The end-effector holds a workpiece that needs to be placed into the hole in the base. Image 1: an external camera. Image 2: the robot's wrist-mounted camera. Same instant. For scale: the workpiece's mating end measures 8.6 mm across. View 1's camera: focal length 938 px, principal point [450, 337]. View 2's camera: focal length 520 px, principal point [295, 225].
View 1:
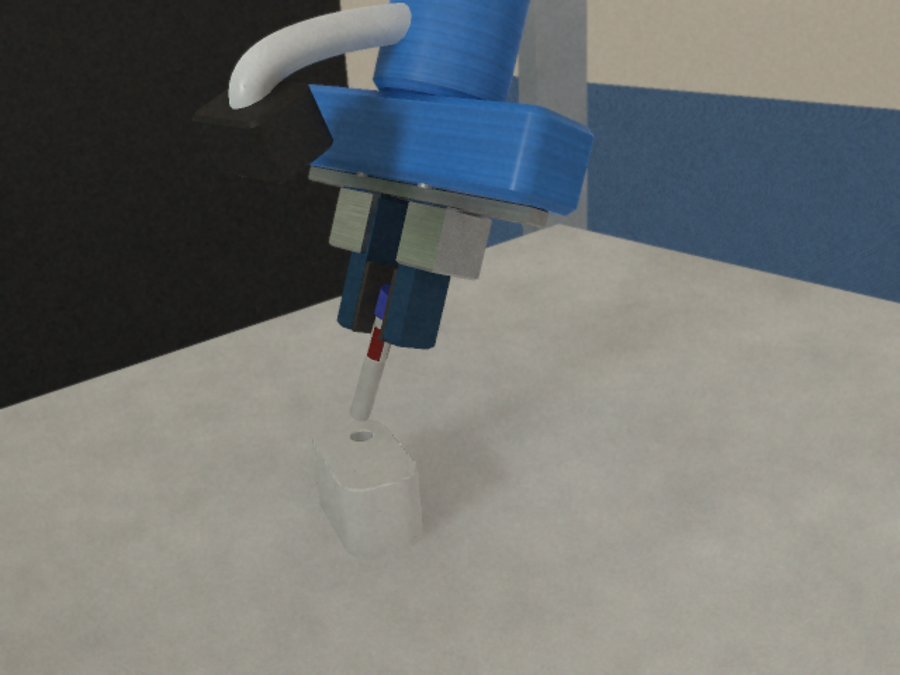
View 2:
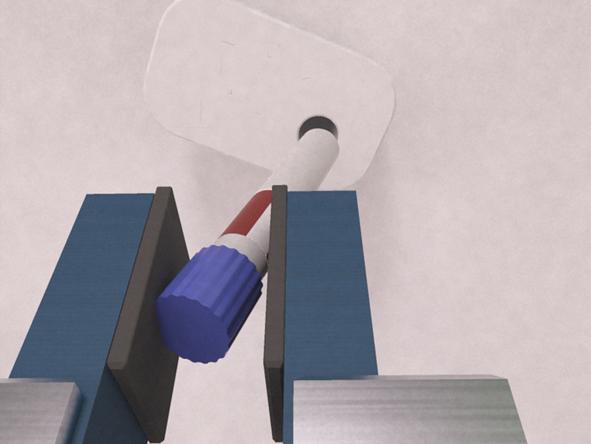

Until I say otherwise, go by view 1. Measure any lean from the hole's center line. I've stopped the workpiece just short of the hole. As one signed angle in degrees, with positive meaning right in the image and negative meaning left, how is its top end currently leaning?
18°
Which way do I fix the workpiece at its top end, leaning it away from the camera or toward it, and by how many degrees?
Away from the camera, 9°
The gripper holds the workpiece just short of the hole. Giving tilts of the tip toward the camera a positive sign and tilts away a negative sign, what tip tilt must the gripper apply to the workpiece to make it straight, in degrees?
+9°
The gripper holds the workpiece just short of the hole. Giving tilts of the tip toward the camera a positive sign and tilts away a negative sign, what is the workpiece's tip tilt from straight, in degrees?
-9°
